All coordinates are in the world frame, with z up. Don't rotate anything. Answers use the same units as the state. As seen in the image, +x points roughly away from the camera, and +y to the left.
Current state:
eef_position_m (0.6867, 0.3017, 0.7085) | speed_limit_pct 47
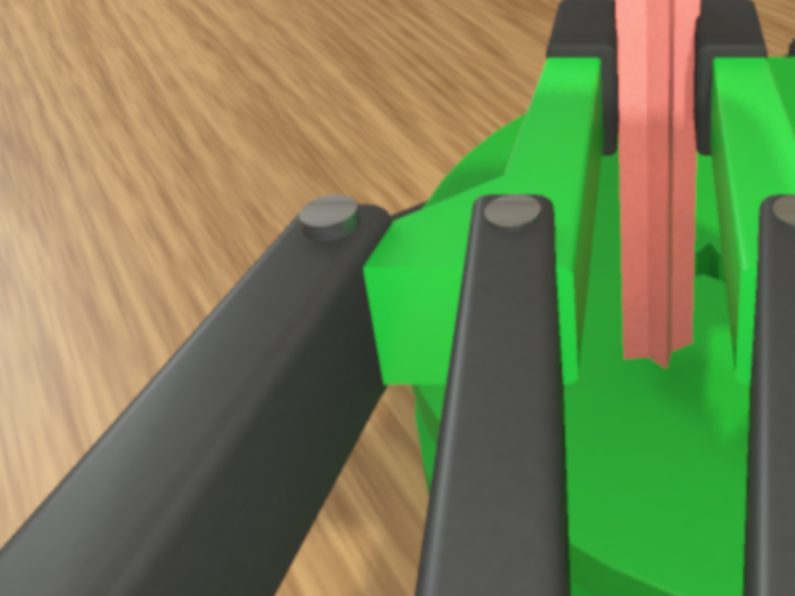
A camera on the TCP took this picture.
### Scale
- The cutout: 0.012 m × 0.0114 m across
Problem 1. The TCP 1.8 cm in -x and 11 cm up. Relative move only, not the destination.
(-0.0180, 0.0000, 0.1100)

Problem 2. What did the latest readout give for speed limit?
47%

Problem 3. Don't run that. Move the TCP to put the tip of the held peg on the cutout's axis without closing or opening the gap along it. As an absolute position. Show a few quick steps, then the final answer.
Now at (0.6867, 0.3017, 0.7085)
Move by (0.0227, -0.0124, 0.0000)
x: 0.6867 + 0.0227 = 0.7094
y: 0.3017 - 0.0124 = 0.2893
z: 0.7085 + 0.0000 = 0.7085
Answer: (0.7094, 0.2893, 0.7085)
